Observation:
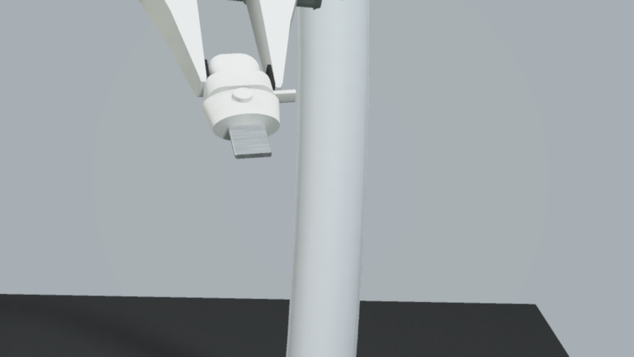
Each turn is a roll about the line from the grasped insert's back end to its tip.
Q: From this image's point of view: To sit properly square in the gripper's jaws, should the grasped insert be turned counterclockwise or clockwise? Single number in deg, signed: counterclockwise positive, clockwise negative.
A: -7

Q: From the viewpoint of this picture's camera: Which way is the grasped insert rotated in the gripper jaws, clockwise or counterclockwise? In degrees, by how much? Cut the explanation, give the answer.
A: 7° counterclockwise

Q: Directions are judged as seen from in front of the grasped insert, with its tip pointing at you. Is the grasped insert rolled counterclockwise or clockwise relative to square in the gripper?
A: Counterclockwise

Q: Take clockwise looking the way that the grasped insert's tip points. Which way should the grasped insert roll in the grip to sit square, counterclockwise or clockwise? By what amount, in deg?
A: 7° counterclockwise
